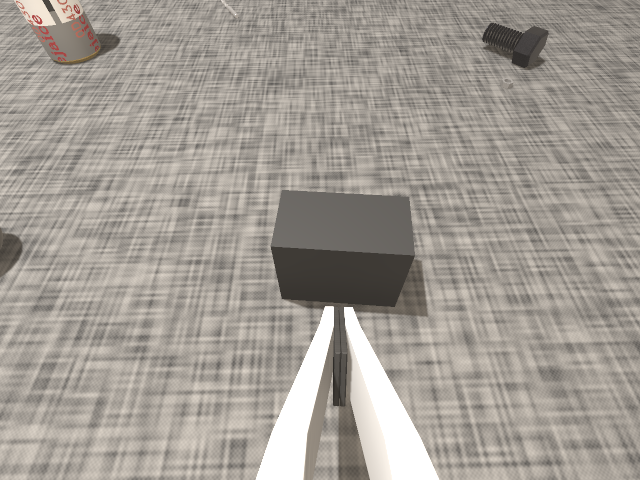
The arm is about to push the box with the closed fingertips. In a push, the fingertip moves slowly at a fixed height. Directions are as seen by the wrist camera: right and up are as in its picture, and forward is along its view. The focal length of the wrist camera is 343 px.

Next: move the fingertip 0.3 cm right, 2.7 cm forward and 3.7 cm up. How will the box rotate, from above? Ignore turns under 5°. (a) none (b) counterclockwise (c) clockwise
a
